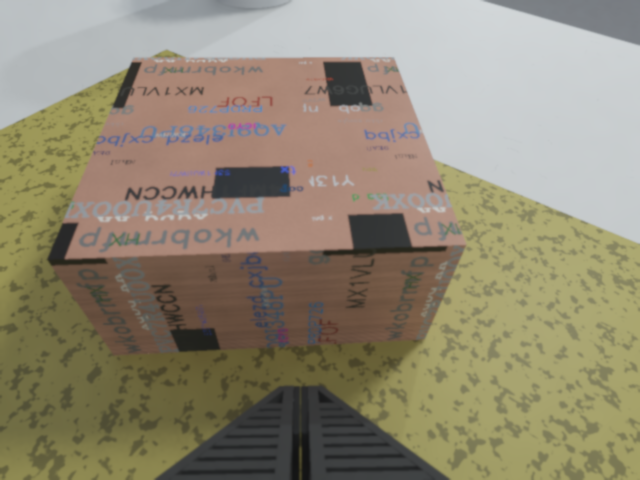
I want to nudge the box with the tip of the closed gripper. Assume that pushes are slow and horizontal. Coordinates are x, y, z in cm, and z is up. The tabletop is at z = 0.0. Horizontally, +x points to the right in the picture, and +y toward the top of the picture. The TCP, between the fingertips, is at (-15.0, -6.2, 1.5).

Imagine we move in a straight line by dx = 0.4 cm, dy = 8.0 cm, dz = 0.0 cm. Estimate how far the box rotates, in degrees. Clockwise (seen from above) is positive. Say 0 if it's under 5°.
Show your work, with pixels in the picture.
The push goes from (300, 406) to (314, 227).
In the picture, it goes mostly up.
The center of mass is at (269, 189). Projected to the push's height, it's at (271, 213).
The push's line passes right of the center of mass.
Pushing up, right of the center of mass, turns it counterclockwise.
Answer: -12
